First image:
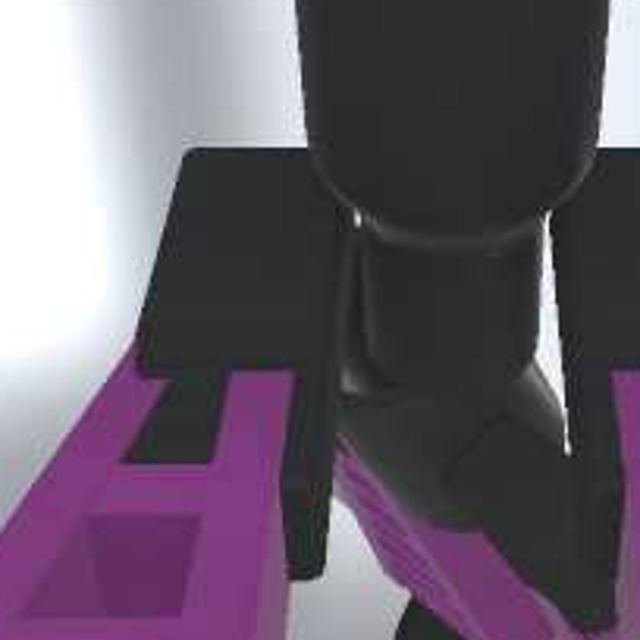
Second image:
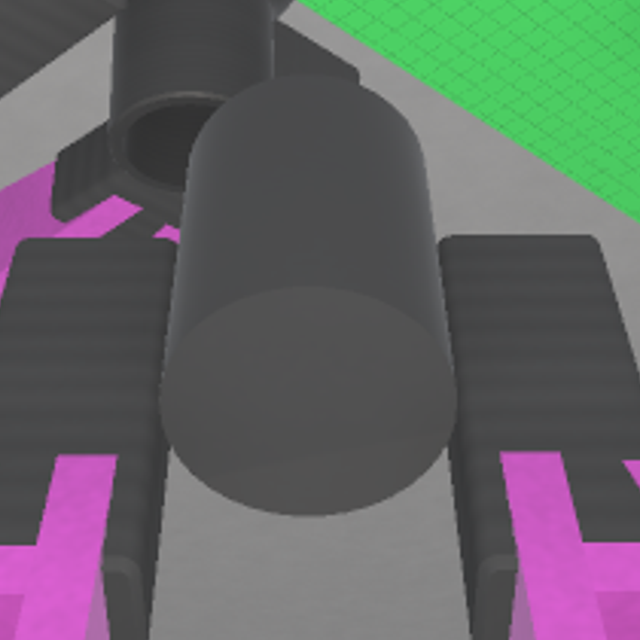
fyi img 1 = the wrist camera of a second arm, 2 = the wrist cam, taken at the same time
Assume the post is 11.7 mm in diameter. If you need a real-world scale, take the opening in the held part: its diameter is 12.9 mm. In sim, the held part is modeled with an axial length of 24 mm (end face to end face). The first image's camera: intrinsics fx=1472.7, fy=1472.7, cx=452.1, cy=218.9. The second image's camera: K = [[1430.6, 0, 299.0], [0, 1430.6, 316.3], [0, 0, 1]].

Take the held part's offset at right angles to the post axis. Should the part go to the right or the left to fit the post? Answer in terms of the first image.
It should go to the right.
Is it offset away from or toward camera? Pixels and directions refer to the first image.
Away
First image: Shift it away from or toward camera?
Toward
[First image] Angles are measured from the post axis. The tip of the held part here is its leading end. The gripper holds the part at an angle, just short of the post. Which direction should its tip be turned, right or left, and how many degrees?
Right, 18 degrees
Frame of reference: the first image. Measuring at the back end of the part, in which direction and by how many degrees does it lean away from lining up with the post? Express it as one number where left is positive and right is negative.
-18°
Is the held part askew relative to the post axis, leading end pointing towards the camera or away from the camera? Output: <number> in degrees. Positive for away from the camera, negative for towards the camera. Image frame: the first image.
-16
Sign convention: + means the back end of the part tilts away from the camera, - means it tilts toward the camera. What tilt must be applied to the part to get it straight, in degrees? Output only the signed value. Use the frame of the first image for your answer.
-16
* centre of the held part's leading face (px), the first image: [377, 311]
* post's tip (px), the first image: [452, 336]
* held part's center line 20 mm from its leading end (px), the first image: [457, 421]
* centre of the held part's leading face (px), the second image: [307, 180]
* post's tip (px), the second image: [192, 147]
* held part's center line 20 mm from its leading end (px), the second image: [308, 359]
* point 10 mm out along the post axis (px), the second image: [190, 268]
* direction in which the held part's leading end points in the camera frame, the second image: [0.00, -0.59, 0.81]
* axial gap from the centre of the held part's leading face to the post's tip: 3.3 mm
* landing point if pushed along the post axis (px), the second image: [305, 141]
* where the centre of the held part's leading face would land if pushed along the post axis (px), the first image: [375, 278]
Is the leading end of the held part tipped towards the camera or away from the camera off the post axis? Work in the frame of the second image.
away
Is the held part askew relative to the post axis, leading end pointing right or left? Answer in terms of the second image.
right
